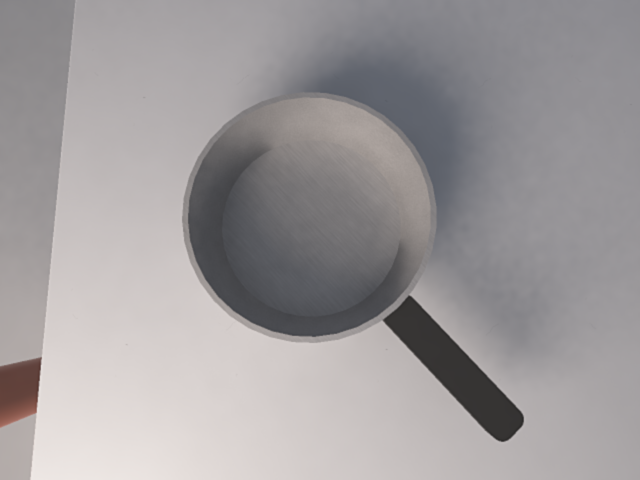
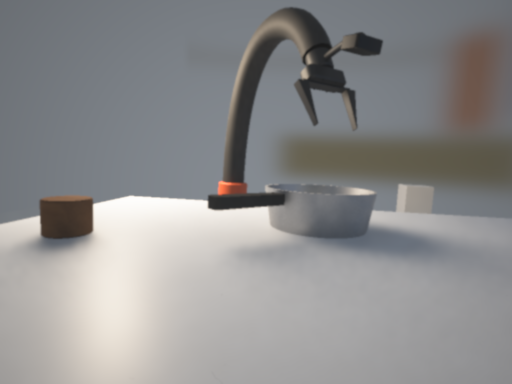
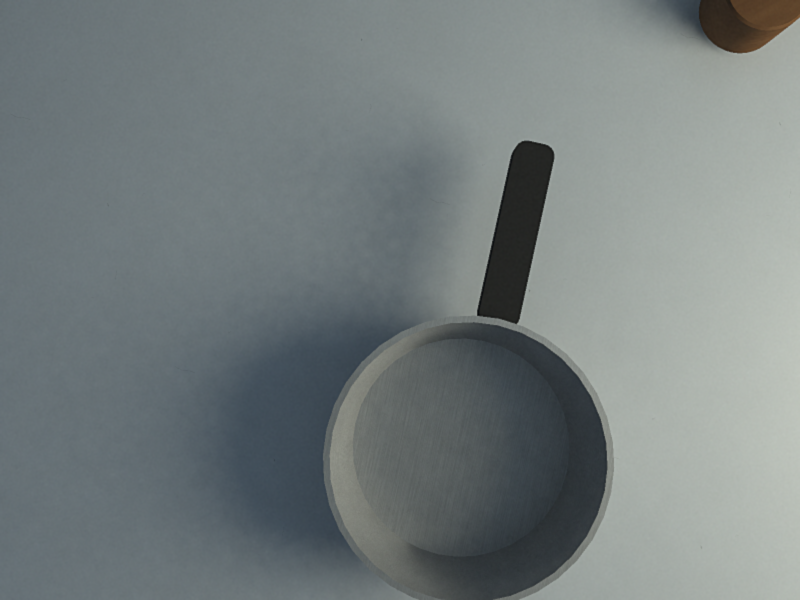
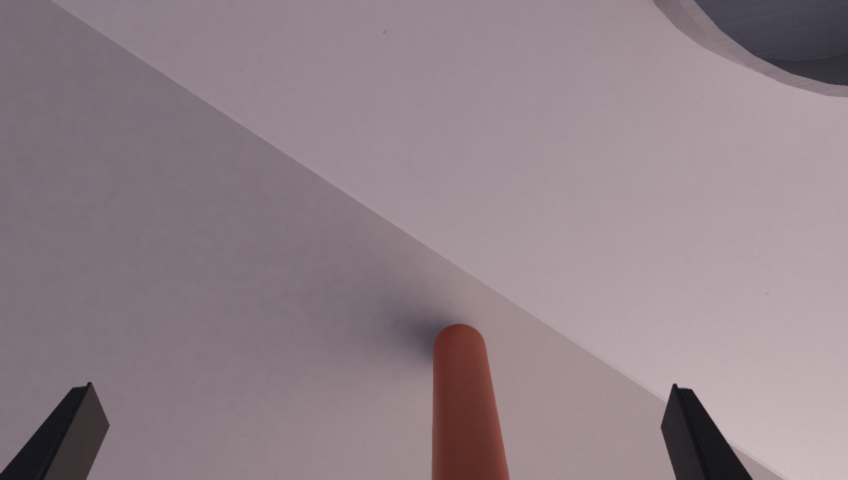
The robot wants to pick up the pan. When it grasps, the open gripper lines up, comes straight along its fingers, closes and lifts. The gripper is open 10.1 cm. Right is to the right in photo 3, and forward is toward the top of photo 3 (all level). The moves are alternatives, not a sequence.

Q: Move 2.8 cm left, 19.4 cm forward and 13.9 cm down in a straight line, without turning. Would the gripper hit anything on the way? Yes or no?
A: Yes

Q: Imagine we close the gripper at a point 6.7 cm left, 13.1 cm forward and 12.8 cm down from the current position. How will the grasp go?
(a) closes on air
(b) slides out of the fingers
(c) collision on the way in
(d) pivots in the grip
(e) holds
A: d

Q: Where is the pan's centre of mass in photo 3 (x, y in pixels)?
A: [465, 441]

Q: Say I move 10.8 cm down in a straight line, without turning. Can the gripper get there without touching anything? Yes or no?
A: Yes

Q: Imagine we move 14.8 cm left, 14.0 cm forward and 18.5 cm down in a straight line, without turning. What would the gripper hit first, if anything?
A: The pan
